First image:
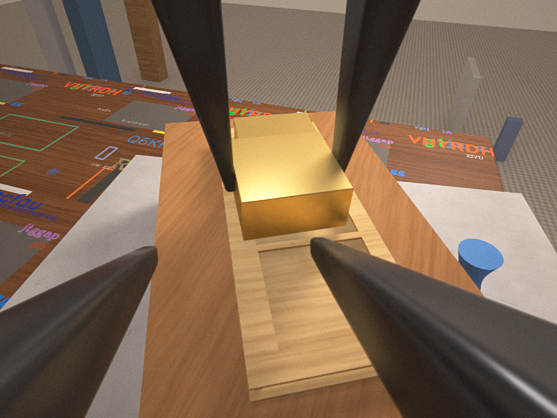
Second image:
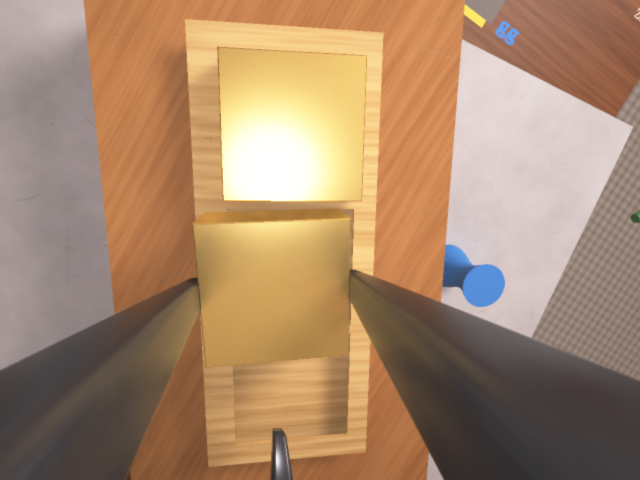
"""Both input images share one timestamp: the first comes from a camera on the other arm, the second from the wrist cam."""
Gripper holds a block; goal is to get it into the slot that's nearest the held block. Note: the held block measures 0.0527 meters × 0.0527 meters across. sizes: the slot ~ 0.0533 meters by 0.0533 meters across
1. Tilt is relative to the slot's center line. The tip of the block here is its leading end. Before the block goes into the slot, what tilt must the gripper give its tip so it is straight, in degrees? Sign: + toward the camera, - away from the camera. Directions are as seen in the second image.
-2°
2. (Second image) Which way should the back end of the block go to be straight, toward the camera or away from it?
Toward the camera, by 2°.
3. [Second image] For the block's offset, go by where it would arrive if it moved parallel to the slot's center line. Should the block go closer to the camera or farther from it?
Farther
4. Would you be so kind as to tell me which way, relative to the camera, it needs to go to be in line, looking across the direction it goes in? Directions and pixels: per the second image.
Away from the camera
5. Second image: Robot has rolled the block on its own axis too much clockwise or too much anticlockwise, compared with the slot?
anticlockwise
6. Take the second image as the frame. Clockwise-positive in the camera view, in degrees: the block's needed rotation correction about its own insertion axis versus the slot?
2°
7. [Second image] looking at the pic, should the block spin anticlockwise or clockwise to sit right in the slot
clockwise
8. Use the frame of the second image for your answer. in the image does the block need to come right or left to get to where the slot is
right
